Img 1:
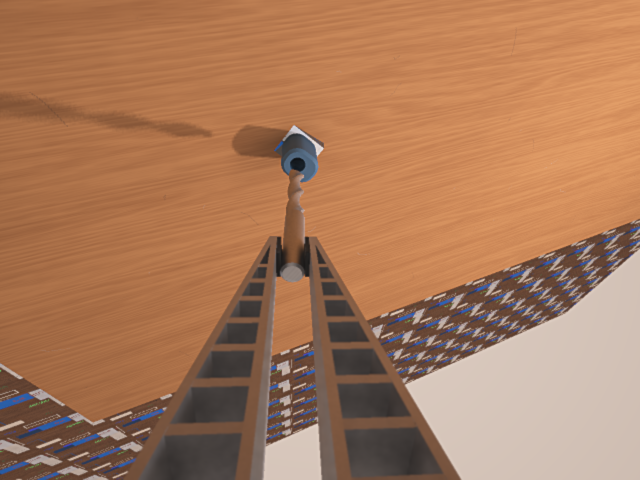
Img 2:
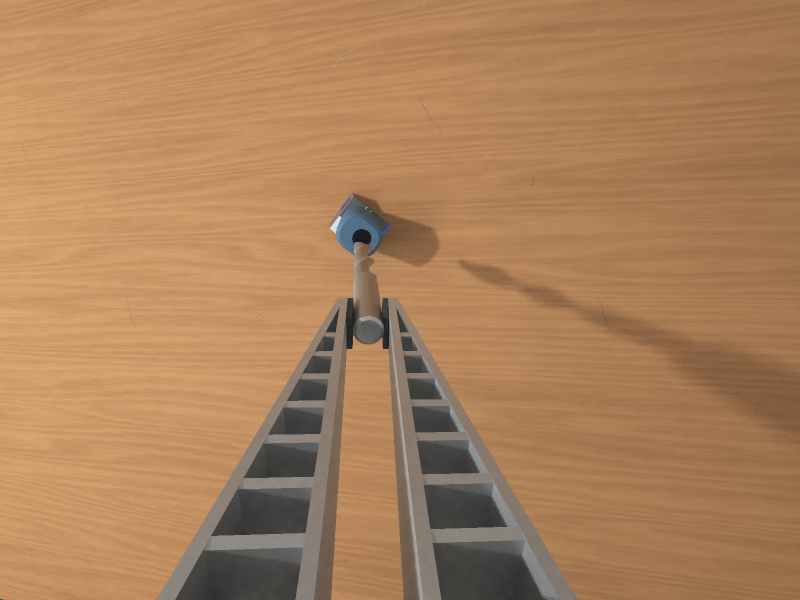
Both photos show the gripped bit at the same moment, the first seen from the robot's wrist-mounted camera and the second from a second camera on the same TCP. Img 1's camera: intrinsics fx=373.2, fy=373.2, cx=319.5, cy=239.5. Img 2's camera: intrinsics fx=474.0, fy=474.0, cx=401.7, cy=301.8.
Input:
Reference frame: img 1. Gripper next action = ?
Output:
Swing the gripped bit's back end 3 degrees further from the camera, pivoting on its leading end. Shift the gripped bit 0.8 mm to the right and 1.3 mm further from the camera. Then slide it straight in.
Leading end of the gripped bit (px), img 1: (296, 173)
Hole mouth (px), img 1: (297, 164)
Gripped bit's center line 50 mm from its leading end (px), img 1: (295, 210)
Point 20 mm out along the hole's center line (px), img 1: (298, 177)
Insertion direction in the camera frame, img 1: [-0.06, -0.56, 0.83]
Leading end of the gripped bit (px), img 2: (363, 247)
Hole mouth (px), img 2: (362, 238)
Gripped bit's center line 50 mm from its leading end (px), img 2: (365, 276)
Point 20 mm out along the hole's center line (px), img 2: (361, 245)
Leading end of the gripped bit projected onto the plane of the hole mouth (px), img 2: (363, 241)
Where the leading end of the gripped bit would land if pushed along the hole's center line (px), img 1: (296, 163)
